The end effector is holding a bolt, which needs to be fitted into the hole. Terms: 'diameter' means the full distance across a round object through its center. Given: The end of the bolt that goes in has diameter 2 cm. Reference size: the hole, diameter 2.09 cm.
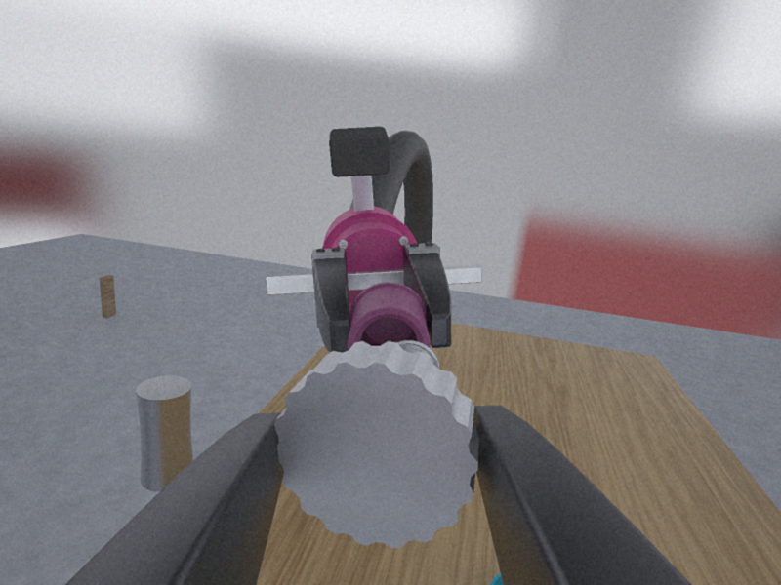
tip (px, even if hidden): (411, 367)
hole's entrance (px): (388, 347)
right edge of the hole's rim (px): (418, 344)
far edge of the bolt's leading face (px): (412, 392)
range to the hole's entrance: 17.4 cm
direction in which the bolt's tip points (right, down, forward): [0.22, -0.27, 0.94]
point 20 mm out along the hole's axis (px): (389, 370)
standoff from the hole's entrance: 13.6 mm
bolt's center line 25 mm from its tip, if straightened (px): (415, 403)
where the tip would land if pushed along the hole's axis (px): (409, 351)
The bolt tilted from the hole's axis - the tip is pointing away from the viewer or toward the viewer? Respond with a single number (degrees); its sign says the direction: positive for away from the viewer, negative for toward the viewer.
1
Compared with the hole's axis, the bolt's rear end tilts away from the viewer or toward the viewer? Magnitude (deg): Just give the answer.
1° toward
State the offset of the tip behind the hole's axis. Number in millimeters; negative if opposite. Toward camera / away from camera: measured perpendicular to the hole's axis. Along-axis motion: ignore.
2.4
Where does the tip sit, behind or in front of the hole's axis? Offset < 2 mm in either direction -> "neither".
behind
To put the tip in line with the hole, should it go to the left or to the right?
left
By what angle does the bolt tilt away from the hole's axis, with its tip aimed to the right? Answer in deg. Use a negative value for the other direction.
13
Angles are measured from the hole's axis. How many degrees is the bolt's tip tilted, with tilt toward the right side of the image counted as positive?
13°
